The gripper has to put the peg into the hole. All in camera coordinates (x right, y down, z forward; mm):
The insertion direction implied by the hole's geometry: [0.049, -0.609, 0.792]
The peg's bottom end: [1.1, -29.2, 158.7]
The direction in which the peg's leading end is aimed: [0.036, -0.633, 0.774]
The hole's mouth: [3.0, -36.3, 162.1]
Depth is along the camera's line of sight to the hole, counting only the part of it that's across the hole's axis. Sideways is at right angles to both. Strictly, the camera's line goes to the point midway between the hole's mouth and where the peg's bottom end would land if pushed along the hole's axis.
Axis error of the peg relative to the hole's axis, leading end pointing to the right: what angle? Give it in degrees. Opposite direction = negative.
-0.9

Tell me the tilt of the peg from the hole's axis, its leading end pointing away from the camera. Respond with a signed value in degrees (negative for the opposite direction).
-1.6

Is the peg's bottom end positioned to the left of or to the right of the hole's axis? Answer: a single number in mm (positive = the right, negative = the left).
-1.2

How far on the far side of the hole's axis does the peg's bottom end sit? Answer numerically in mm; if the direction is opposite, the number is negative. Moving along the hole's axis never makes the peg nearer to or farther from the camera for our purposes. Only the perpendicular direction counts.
3.7
